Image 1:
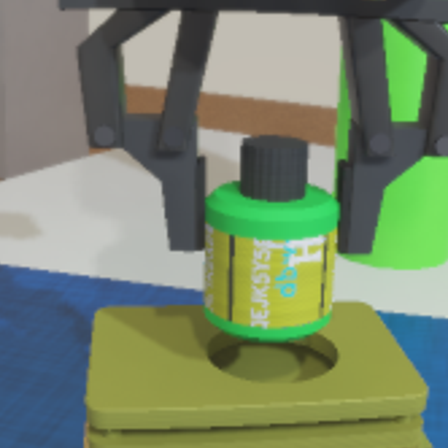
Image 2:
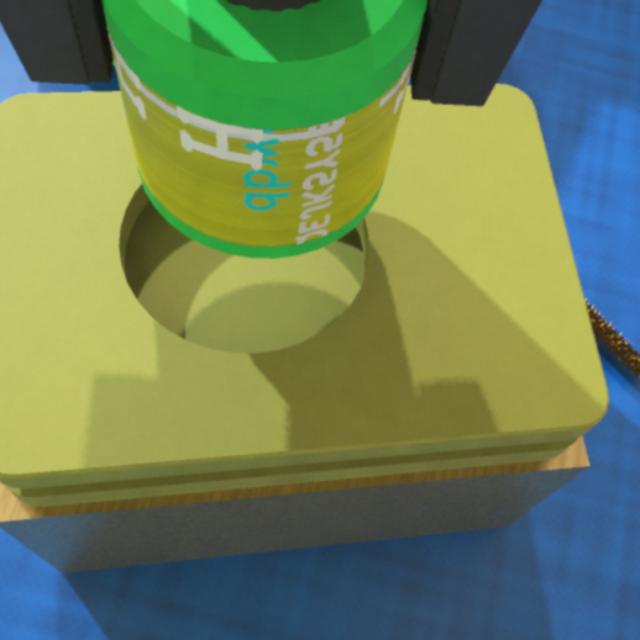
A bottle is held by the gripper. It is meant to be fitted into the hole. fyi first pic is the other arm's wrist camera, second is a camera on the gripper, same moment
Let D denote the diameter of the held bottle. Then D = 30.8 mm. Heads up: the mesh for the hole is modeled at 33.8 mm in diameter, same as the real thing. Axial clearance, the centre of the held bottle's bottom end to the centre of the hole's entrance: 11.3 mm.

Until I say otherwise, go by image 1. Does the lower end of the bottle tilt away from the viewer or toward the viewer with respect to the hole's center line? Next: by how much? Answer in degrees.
0.0 degrees
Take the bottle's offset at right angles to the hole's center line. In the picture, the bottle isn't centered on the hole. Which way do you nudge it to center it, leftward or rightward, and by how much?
Rightward, 1.6 mm
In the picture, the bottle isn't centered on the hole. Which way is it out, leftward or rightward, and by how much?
Leftward, 1.6 mm
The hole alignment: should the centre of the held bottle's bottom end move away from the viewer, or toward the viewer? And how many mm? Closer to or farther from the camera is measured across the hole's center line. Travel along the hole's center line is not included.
away, 4.9 mm
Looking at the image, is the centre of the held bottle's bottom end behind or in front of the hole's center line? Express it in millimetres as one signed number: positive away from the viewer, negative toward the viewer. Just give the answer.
-4.9
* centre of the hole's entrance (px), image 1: (272, 351)
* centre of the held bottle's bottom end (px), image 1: (267, 318)
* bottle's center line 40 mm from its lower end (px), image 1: (274, 156)
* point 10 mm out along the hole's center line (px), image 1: (274, 315)
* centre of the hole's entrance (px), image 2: (246, 239)
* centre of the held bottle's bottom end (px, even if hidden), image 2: (263, 160)
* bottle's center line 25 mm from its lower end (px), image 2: (265, 3)
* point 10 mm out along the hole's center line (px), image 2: (245, 197)
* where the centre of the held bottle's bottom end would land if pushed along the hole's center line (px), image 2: (262, 211)
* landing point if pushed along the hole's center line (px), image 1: (265, 359)
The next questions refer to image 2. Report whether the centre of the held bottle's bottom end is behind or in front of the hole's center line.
behind
